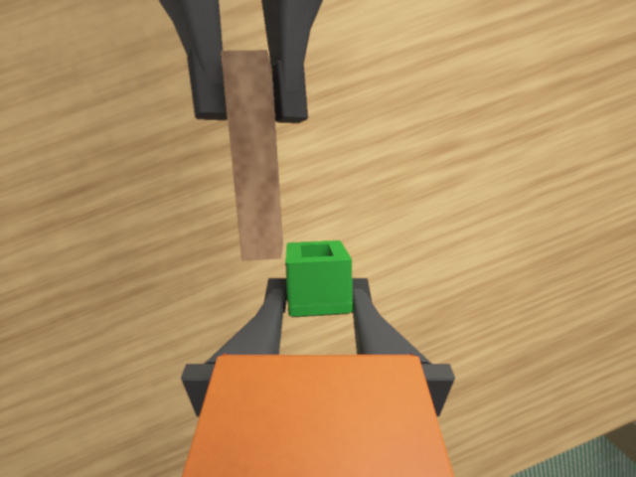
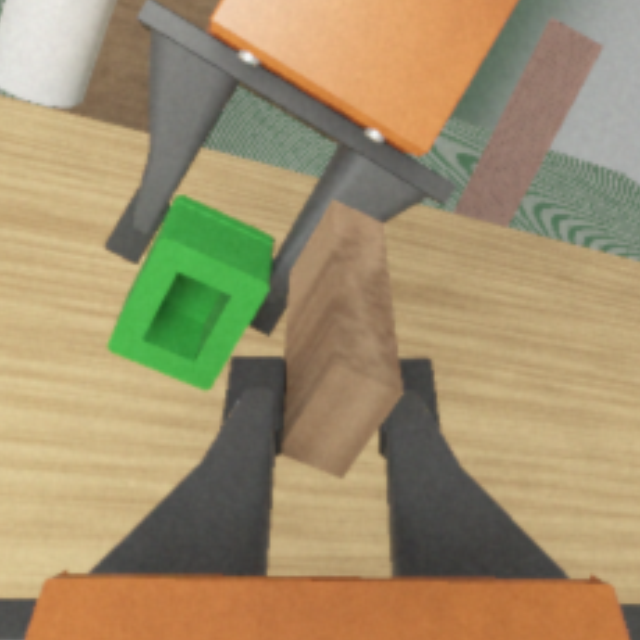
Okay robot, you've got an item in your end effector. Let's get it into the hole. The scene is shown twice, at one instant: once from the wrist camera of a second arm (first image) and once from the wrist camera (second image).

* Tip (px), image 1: [264, 251]
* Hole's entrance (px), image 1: [316, 250]
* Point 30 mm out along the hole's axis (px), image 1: [314, 183]
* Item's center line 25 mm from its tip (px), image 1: [258, 173]
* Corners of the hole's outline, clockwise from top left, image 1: [300, 245], [328, 243], [334, 256], [301, 257]
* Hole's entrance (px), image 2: [186, 318]
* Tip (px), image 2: [336, 247]
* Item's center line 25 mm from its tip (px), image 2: [337, 312]
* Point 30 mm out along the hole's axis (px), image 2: [164, 398]
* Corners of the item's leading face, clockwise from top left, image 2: [332, 199], [383, 223], [339, 293], [290, 271]
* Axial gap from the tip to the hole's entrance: 11 mm
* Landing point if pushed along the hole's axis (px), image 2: [336, 223]
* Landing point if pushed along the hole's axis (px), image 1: [266, 283]

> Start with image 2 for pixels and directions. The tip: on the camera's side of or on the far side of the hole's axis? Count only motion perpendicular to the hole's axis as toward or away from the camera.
Camera's side

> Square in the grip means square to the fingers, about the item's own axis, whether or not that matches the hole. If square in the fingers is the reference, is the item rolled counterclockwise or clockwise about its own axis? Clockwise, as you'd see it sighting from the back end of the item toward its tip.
Clockwise

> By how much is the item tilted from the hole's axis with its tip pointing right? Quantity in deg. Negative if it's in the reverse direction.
0
